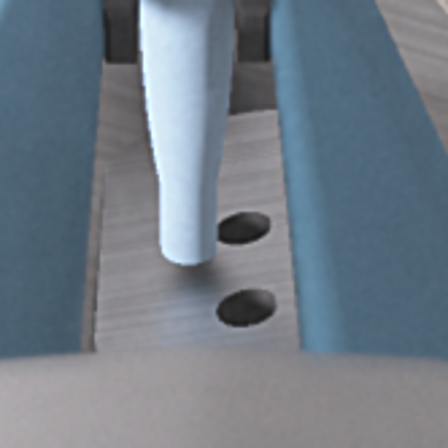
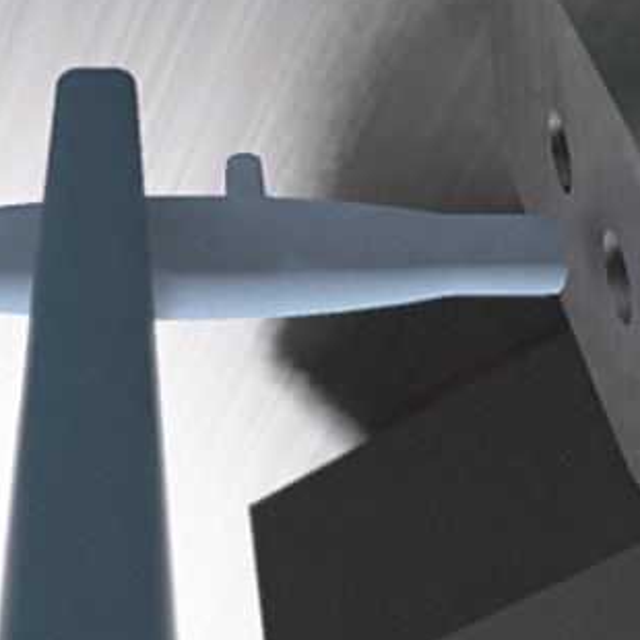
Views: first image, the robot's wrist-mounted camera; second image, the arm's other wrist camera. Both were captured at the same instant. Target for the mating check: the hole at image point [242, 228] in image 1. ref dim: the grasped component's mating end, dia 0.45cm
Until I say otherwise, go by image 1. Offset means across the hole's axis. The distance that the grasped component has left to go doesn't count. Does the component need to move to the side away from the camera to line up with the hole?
Yes

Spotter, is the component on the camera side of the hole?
Yes

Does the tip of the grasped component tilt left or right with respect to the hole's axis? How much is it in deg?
Left, 10°

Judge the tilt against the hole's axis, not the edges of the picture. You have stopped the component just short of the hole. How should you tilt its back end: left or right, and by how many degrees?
Left, 10°
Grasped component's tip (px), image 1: (189, 249)
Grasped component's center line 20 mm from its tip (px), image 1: (187, 26)
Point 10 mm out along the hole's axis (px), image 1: (220, 124)
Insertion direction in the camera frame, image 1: [0.18, 0.91, 0.38]
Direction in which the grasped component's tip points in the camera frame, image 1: [0.00, 0.93, 0.37]
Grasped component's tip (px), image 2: (556, 253)
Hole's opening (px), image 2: (560, 152)
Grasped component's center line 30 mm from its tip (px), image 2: (27, 259)
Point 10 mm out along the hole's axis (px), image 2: (386, 180)
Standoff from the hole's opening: 1.3 mm
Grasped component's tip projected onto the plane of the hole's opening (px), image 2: (579, 250)
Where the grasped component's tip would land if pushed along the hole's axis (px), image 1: (192, 262)

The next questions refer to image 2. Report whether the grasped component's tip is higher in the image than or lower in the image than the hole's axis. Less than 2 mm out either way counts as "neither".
Lower
